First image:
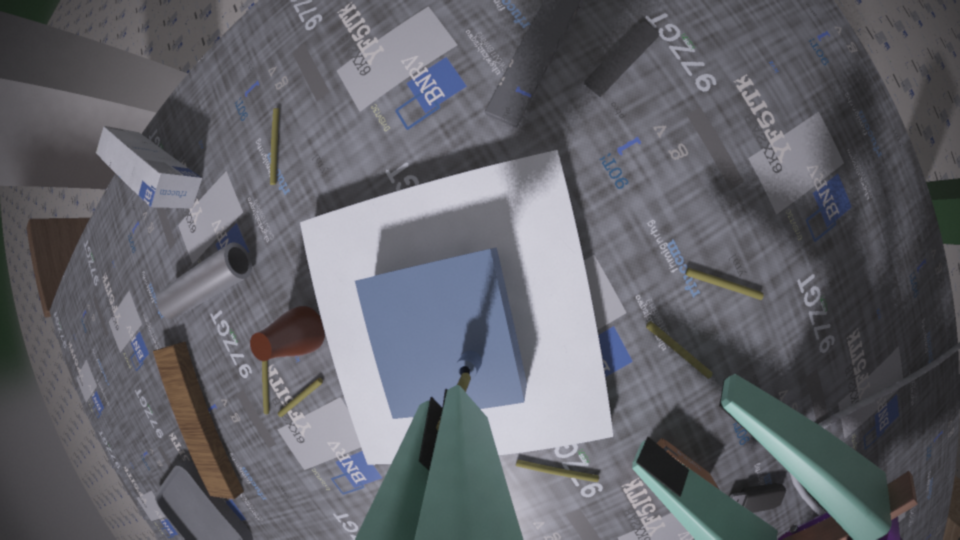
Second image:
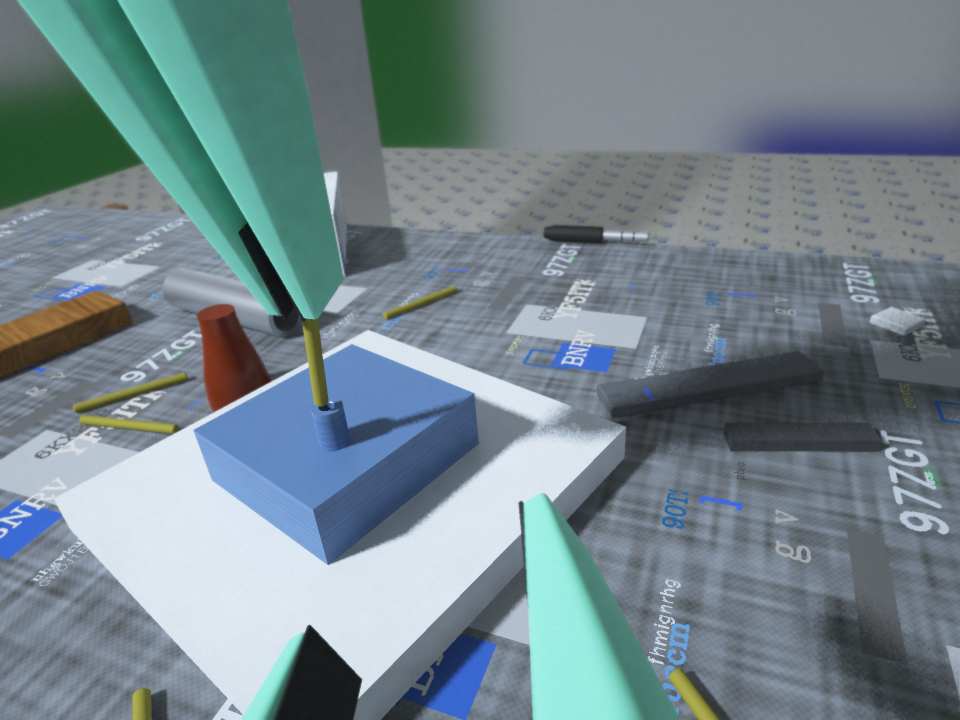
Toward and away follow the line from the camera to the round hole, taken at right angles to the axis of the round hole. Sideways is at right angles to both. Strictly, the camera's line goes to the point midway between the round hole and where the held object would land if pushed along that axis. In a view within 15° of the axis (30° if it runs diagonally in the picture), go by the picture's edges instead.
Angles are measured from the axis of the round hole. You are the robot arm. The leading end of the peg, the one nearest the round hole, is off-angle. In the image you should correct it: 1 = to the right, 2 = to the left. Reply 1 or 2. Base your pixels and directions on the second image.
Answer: 1

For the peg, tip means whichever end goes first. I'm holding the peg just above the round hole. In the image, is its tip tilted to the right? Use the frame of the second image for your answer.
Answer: No

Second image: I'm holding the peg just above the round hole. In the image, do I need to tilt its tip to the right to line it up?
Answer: Yes

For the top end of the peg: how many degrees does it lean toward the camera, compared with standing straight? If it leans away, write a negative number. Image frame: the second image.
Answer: +3.1°

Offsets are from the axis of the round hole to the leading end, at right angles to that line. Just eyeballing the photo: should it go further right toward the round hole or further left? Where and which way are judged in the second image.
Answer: It should go further right.

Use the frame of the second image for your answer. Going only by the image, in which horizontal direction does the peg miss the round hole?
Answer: Leftward

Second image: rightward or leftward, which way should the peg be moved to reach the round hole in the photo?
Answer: rightward

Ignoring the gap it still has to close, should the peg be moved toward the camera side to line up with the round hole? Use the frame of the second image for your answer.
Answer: No

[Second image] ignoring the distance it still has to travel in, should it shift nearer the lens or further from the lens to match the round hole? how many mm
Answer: further from the lens, 1.4 mm

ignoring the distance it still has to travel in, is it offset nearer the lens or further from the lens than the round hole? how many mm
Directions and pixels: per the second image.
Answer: nearer the lens, 1.4 mm
